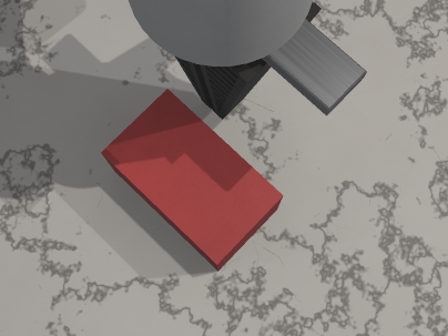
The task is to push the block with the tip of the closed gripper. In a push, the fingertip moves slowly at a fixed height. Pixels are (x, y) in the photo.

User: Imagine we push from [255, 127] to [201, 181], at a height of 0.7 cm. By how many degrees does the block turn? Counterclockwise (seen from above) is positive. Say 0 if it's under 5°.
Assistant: 0
